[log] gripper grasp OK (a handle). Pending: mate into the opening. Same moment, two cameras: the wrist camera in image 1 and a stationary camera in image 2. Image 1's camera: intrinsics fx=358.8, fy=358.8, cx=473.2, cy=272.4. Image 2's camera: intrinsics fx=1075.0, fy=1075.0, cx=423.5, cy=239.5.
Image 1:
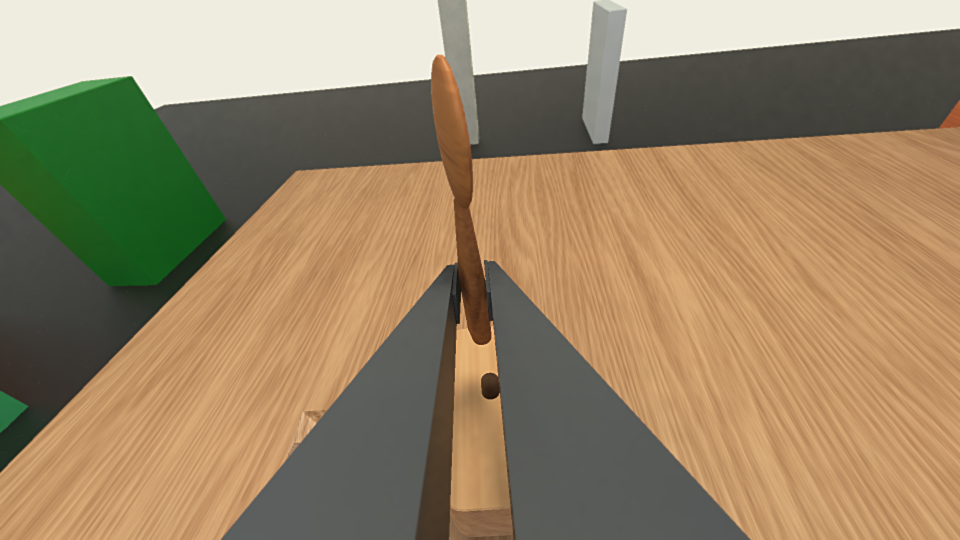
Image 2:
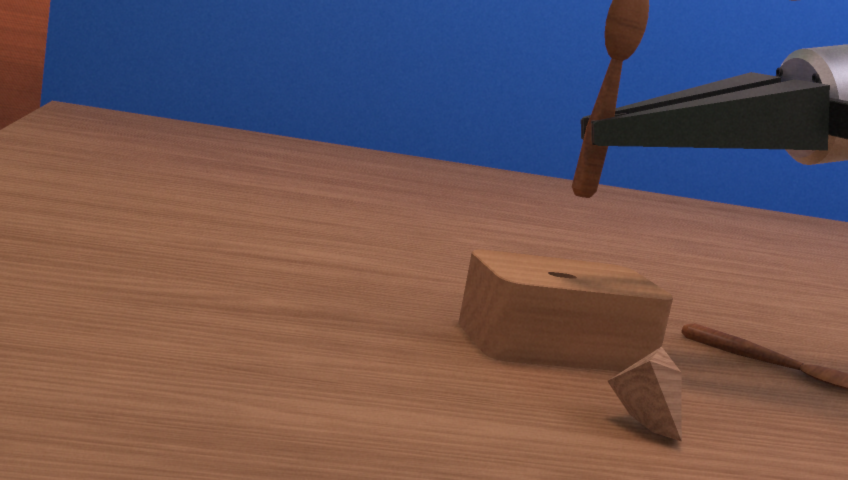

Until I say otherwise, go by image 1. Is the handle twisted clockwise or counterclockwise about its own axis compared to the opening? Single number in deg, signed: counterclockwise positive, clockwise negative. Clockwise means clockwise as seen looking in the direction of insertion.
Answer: 18
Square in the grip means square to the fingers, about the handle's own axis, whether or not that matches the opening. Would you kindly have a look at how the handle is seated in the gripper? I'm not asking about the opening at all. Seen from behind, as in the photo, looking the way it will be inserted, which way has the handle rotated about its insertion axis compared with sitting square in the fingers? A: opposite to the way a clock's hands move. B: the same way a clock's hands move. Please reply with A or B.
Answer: A
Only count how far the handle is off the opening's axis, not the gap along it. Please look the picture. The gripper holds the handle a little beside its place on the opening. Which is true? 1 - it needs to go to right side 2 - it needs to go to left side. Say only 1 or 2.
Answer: 1
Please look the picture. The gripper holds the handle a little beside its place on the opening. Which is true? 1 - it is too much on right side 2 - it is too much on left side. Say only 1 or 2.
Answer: 2
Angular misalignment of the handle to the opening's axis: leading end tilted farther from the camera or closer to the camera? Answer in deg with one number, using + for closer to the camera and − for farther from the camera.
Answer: -3
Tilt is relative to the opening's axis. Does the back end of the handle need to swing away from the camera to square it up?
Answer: Yes
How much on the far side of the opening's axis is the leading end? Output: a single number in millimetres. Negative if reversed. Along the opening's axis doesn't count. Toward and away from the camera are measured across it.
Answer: -1
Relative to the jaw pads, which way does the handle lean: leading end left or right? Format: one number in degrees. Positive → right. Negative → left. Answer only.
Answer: 1
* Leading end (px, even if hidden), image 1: [480, 336]
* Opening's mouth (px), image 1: [490, 385]
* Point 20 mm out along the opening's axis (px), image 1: [487, 364]
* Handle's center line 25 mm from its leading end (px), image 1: [475, 300]
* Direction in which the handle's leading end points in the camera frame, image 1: [0.10, 0.71, 0.69]
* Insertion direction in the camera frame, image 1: [0.10, 0.75, 0.66]
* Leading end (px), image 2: [582, 196]
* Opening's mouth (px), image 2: [562, 275]
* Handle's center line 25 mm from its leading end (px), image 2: [594, 150]
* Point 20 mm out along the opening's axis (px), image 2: [569, 239]
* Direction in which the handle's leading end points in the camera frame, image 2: [-0.22, 0.96, 0.19]
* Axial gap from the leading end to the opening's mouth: 44 mm
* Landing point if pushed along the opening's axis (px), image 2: [565, 276]
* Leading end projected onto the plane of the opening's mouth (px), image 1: [487, 388]
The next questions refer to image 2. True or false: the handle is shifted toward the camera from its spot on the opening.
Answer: True
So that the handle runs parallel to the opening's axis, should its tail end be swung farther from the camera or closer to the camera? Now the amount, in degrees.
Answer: 1 degree closer
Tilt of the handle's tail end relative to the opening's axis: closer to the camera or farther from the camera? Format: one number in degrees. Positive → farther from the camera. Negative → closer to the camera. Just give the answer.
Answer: 1
